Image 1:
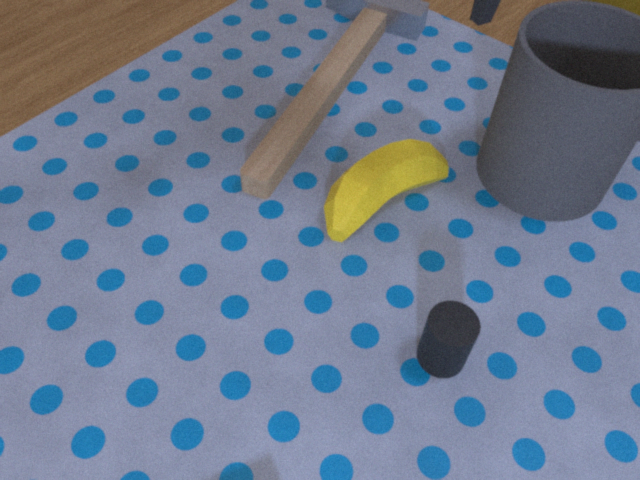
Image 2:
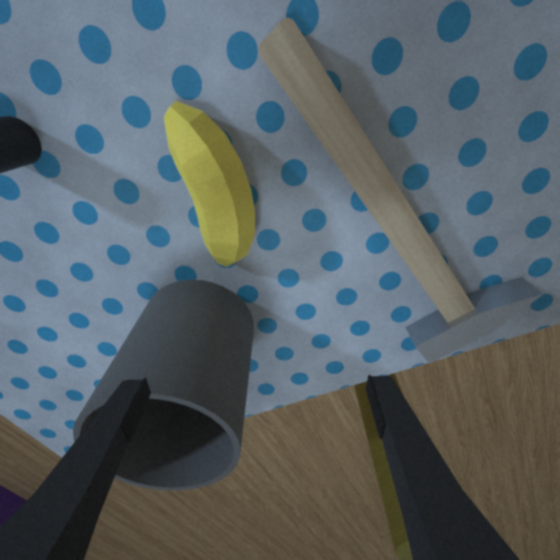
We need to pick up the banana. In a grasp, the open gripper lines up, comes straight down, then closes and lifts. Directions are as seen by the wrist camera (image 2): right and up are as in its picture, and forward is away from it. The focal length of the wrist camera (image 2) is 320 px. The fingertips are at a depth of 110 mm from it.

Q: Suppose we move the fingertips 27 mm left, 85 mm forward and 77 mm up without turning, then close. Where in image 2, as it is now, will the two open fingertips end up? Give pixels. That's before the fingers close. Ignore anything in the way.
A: (162, 213) and (284, 210)

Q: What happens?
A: It's held firmly, and lifts cleanly.
